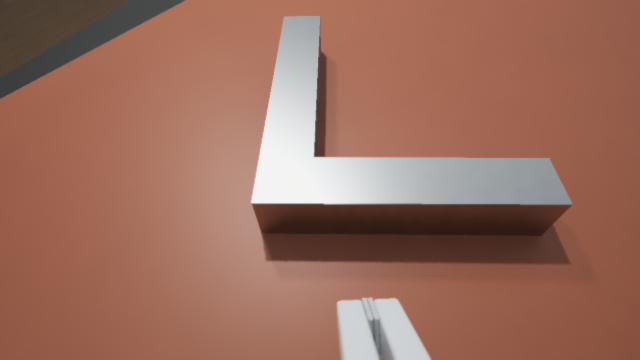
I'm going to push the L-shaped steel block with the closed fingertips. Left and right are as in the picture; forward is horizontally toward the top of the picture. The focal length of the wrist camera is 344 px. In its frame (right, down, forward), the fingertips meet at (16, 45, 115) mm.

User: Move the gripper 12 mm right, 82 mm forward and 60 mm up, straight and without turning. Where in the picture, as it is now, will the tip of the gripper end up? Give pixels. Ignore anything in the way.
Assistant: (396, 11)

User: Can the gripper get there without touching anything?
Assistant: Yes
